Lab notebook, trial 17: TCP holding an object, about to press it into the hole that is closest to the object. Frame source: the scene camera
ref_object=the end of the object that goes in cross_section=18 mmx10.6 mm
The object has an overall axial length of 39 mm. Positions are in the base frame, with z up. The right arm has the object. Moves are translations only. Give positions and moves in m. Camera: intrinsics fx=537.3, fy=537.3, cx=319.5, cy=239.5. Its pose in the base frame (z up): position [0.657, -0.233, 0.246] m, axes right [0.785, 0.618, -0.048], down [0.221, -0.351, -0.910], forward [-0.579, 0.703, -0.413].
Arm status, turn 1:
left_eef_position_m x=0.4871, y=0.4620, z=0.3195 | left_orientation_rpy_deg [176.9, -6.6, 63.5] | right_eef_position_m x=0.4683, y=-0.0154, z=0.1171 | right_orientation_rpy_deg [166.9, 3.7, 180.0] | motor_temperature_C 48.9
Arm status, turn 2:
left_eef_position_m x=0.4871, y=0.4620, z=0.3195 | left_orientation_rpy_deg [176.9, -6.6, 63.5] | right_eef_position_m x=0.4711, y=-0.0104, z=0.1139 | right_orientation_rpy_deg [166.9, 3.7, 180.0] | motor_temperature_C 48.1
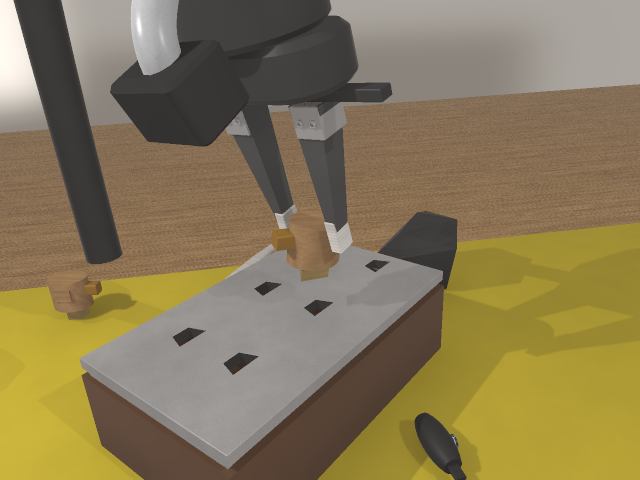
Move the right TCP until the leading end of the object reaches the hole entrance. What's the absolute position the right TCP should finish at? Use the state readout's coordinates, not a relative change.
x=0.4711, y=-0.0066, z=0.0893
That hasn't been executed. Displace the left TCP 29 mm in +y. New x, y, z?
x=0.4871, y=0.4910, z=0.3195
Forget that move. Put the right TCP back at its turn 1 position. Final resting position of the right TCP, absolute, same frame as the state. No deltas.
x=0.4683, y=-0.0154, z=0.1171
